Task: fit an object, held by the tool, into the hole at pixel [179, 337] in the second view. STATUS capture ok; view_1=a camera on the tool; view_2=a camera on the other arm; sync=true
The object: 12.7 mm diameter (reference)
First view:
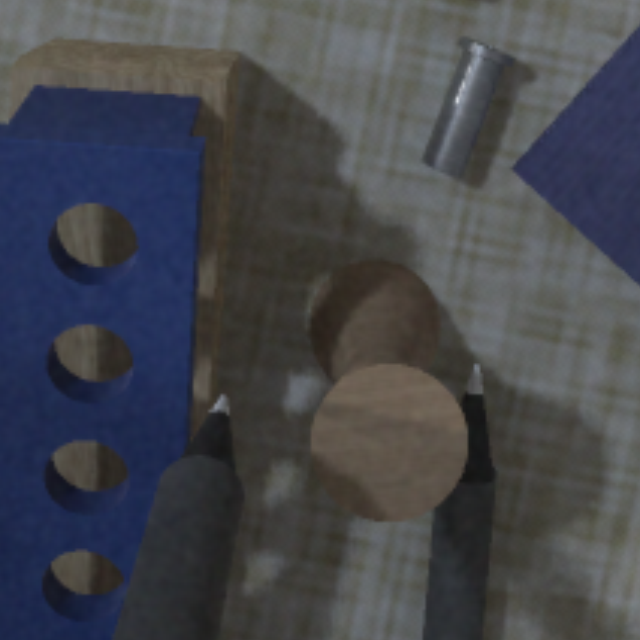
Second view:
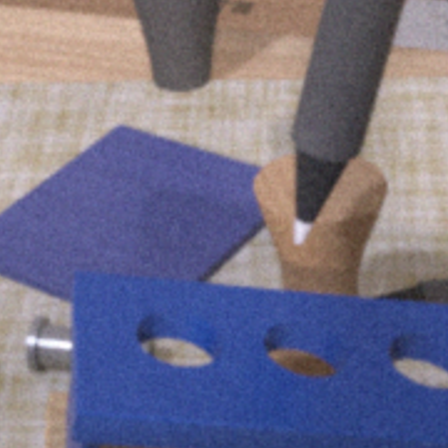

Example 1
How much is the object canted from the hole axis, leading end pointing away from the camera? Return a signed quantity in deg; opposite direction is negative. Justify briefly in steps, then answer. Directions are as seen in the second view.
If it were straight, the object would be seen about 57° from end-on
It's seen about 55° from end-on
Its back end leans 57 - 55 = 2° closer to the camera, so its leading end points farther from the camera
Final answer: 2

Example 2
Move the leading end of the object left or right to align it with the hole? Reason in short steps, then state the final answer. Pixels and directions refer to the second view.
Leading end at (298, 242), hole at (179, 337)
Gap along the axis ≈ 6.1 mm
Pushed straight in, it lands at (291, 269)
Its miss has a component of 94.0 px right
Scale that way ≈ 5.72 px/mm
Offset = 94.0 / 5.72 = 16.4 mm
Final answer: Left

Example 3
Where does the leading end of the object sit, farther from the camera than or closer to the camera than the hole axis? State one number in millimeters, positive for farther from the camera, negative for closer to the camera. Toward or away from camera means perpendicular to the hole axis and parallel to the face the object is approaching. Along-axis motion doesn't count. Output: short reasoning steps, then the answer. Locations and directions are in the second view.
The second view: leading end at (298, 242), hole at (179, 337)
The first view: leading end at (223, 399), hole at (93, 245)
Let g be the gap along the axis, d the offset away from the second view's camera, and s the offset to the right in the second view
s ≈ 16.4 mm
In the second view it looks 21.2 mm out along the axis: 0.8 g + 0.6 d - 0.03 s = 21.2
In the first view it looks 29.3 mm across the axis (right is positive): 1.0 d + 0.1 s = 29.3
Solving: g = 6.4 mm, d = 27.7 mm
Final answer: 27.7

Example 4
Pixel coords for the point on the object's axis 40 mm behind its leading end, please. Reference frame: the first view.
(178, 589)

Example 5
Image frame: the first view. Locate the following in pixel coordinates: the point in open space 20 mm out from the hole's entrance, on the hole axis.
(65, 311)

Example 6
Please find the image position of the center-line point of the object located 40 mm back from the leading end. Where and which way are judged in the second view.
(350, 51)

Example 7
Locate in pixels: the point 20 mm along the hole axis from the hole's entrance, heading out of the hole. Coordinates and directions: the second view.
(199, 239)

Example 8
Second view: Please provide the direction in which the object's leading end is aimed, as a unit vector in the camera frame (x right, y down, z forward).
[-0.17, 0.81, 0.56]

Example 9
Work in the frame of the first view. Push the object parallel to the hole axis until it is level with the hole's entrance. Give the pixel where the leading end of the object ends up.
(227, 376)

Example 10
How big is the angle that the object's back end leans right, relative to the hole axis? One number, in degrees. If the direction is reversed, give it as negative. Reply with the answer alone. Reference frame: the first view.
-3

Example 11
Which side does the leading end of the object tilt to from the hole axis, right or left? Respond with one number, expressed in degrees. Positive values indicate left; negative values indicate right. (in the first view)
-3
